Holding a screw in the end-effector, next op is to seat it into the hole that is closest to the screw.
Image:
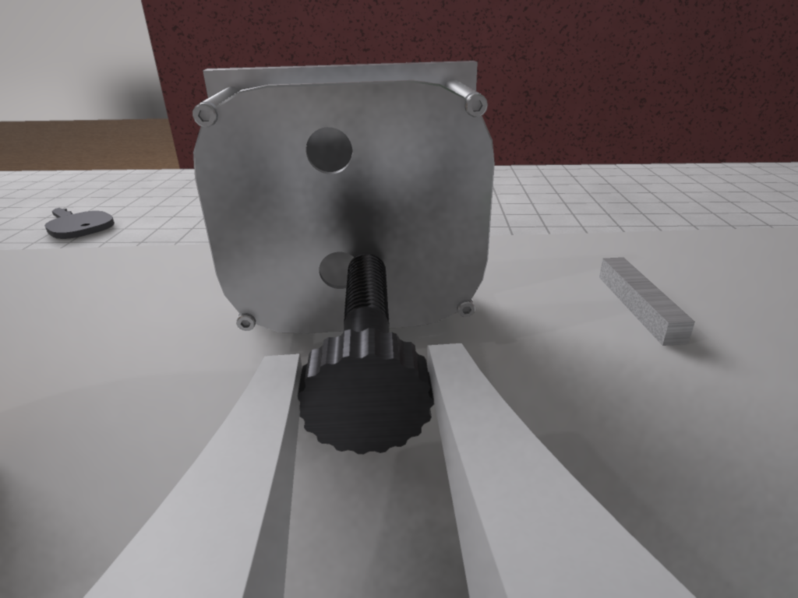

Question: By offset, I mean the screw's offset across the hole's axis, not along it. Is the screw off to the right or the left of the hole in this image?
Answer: The right
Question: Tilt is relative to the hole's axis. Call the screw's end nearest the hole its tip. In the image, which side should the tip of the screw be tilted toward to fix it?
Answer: Left
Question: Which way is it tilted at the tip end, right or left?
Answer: right
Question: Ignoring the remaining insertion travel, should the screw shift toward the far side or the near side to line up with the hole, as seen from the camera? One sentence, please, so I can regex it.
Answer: It should shift toward the far side.
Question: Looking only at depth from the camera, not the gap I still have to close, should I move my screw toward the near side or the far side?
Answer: Toward the far side.
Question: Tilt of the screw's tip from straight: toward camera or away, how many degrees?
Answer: Toward, 3.8°
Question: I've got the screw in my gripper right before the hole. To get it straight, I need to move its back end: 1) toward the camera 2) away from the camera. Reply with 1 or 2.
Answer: 1
